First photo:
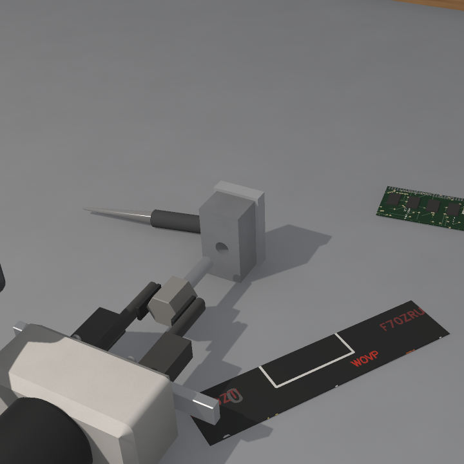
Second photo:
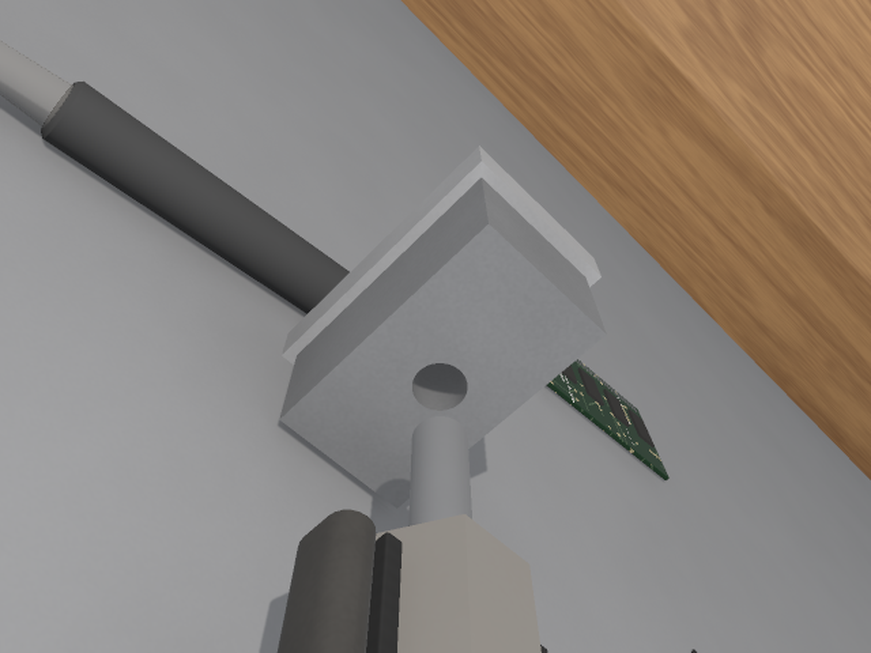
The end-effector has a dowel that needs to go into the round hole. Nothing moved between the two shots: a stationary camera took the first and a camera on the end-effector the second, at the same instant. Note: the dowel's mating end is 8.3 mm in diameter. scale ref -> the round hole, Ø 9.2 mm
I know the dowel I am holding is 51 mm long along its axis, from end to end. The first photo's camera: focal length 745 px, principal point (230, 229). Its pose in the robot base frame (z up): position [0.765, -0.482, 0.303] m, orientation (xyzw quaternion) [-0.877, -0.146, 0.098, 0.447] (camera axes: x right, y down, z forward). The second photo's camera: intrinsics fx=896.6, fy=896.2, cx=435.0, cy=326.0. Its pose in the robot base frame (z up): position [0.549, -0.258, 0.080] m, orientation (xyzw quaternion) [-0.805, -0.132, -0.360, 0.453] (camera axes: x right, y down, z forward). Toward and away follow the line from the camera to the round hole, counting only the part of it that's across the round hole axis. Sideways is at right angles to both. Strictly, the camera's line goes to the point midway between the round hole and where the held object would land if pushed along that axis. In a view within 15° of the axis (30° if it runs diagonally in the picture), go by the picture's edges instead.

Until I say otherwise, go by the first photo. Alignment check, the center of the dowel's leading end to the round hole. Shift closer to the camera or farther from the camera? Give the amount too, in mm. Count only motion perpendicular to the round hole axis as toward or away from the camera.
0.1 mm farther

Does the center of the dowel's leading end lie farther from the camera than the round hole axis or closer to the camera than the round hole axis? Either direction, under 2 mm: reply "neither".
neither

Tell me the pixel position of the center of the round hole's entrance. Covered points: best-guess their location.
(221, 248)

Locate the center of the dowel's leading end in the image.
(208, 261)

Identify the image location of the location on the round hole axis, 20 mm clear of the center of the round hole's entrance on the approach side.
(205, 266)

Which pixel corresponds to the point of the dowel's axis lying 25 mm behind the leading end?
(186, 285)

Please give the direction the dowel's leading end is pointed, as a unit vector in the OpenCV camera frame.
[0.48, -0.53, 0.70]

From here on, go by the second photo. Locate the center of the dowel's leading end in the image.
(439, 437)

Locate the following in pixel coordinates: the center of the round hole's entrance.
(439, 387)

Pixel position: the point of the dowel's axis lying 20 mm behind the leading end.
(440, 526)

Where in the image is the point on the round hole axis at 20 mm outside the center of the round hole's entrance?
(440, 459)

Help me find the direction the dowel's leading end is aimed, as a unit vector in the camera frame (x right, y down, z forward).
[0.00, -0.47, 0.88]

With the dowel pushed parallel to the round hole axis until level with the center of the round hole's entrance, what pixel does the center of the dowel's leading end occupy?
(439, 382)

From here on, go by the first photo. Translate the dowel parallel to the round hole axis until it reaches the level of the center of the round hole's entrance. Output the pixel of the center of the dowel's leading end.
(220, 247)
